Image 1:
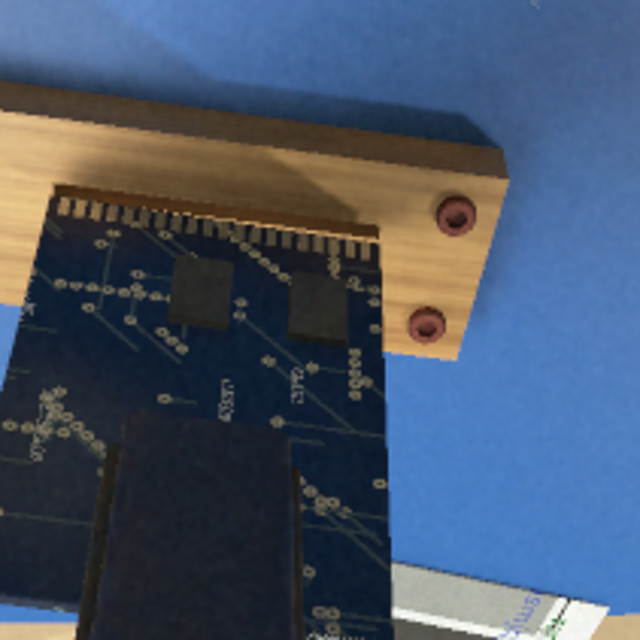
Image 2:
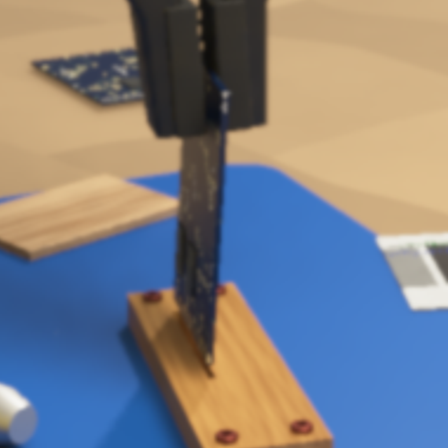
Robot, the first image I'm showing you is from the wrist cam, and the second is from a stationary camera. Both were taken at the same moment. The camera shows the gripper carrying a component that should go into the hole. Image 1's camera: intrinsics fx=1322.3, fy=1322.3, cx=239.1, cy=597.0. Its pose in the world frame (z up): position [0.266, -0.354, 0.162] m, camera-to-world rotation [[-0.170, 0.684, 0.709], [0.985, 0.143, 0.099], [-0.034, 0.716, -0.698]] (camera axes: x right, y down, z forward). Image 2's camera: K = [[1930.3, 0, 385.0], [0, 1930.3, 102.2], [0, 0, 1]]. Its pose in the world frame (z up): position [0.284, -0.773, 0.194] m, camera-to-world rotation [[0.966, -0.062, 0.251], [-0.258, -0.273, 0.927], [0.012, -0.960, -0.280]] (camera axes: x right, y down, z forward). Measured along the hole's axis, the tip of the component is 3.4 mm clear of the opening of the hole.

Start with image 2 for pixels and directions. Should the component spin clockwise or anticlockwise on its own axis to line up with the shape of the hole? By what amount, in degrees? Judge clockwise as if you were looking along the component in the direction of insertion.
1° anticlockwise
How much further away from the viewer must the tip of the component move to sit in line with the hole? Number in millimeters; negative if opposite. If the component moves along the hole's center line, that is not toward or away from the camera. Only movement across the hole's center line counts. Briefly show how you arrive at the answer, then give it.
Image 2: tip at (192, 330), hole at (193, 343)
Image 1: tip at (216, 224), hole at (217, 211)
Let g be the gap along the axis, d the offset away from image 2's camera, and s the offset to the right in image 2
s ≈ -0.1 mm
In image 2 it looks 3.1 mm out along the axis: 0.92 g + 0.4 d = 3.1
In image 1 it looks 0.0 mm across the axis (right is positive): 0.97 d - 0.24 s = 0.0
Solving: g = 3.4 mm, d = 0.0 mm
=> 0.0
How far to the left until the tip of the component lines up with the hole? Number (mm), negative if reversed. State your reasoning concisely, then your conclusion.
Tip at (192, 330), hole at (193, 343)
Gap along the axis ≈ 3.4 mm
Pushed straight in, it lands at (192, 343)
Its miss has a component of 0.6 px to the left
Scale that way ≈ 4.19 px/mm
Offset = 0.6 / 4.19 = 0.1 mm
=> -0.1
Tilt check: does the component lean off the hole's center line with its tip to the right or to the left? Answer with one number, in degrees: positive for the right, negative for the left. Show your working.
Tip at (192, 330)
50 mm back along its center line: (203, 130)
If it were straight, that would be at (188, 130)
The difference has a component of 14.8 px to the right
At about 4.32 px/mm, that's 14.8 / 4.32 = 3.4 mm
Its tail end leans asin(3.4 / 50) = 4° that way, so its tip points to the left
=> -4
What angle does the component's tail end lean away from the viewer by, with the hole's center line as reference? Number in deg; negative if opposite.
0
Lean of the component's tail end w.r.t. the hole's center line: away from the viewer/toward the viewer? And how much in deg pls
0°
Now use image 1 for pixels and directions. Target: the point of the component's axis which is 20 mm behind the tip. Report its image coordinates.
(205, 322)
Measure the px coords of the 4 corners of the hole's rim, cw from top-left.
(52, 182), (381, 225), (378, 239), (52, 196)
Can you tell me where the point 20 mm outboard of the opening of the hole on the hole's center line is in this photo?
(209, 298)
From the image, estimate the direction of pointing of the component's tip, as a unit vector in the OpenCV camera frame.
[0.05, -0.76, 0.65]
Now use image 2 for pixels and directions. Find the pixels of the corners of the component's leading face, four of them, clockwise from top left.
(173, 298), (179, 298), (213, 364), (206, 365)
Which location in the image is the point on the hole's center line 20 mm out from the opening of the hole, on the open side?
(191, 265)
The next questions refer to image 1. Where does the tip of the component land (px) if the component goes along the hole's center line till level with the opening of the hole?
(217, 210)
